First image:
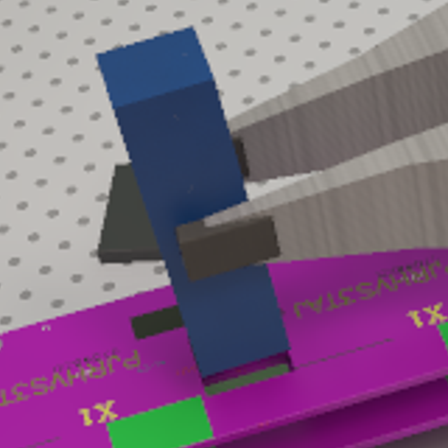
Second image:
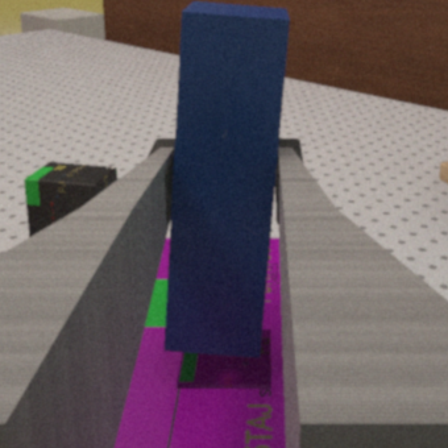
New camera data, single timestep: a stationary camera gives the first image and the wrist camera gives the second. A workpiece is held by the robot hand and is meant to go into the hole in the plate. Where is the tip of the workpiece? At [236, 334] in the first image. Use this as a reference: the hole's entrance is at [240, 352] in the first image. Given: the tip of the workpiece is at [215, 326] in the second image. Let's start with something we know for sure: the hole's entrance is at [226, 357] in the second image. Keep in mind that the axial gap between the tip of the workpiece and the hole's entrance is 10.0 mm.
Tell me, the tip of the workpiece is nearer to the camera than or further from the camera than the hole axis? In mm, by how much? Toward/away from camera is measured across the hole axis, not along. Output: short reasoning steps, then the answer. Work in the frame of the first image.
The first image: leading end at [236, 334], hole at [240, 352]
The second image: leading end at [215, 326], hole at [226, 357]
Let g be the gap along the axis, d the offset away from the first image's camera, and s the offset to the right in the first image
s ≈ 0.2 mm
In the first image it looks 5.0 mm out along the axis: 0.7 g + 0.71 d = 5.0
In the second image it looks -2.8 mm across the axis (right is positive): 0.99 d - 0.12 s = -2.8
Solving: g = 10.0 mm, d = -2.8 mm
=> 2.8 mm nearer

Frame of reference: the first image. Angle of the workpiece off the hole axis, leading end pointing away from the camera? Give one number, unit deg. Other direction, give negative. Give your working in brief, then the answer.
Leading end at [236, 334]
50 mm back along its center line: [192, 190]
If it were straight, that would be at [200, 198]
The difference has a component of 10.2 px further from the camera
At about 2.6 px/mm, that's 10.2 / 2.6 = 3.9 mm
Its rear end leans asin(3.9 / 50) = 4° that way, so its leading end points nearer to the camera
=> -4

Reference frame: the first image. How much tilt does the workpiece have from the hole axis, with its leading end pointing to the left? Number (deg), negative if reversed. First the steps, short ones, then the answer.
Leading end at [236, 334]
50 mm back along its center line: [192, 190]
If it were straight, that would be at [200, 198]
The difference has a component of 6.0 px to the left
At about 3.97 px/mm, that's 6.0 / 3.97 = 1.5 mm
Its rear end leans asin(1.5 / 50) = 2° that way, so its leading end points to the right
=> -2

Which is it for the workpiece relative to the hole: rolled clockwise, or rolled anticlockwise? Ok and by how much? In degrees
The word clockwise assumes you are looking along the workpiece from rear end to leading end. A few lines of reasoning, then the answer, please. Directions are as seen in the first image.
Across its leading end, its midline runs from [192, 348] to [280, 320]
Matched to the hole, that would run from [192, 348] to [280, 320]
So it's rolled about 0°
=> 0 degrees

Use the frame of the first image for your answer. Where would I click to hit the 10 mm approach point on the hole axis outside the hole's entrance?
[234, 327]

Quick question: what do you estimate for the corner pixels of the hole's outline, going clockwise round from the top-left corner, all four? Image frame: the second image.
[186, 329], [270, 329], [271, 388], [175, 388]

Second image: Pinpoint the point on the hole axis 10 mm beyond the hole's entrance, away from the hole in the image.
[225, 325]

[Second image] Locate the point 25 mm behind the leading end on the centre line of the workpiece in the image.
[221, 243]

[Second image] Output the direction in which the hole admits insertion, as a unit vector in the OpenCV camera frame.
[0.00, 0.97, 0.24]

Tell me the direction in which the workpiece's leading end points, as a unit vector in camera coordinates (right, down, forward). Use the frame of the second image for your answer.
[-0.08, 0.97, 0.21]

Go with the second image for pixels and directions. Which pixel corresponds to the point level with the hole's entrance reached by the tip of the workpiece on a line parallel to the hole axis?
[216, 357]

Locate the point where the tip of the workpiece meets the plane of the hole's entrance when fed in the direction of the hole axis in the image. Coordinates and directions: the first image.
[243, 359]
